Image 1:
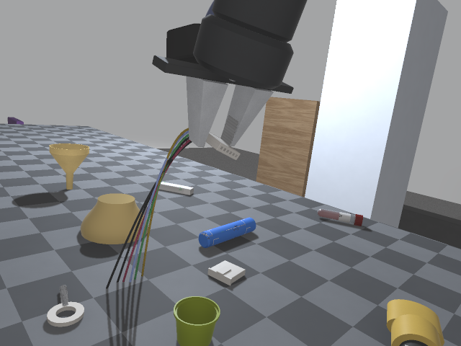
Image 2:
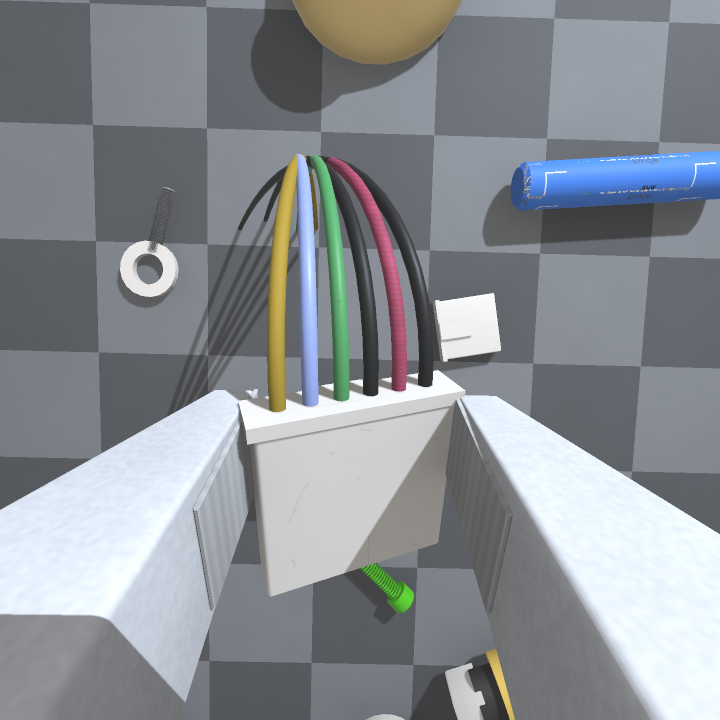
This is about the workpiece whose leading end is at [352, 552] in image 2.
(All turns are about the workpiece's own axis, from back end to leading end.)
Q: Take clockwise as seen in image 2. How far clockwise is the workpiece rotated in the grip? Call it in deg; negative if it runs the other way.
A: -21.6
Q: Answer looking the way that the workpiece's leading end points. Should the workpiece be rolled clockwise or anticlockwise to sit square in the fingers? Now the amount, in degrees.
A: 21.6° clockwise
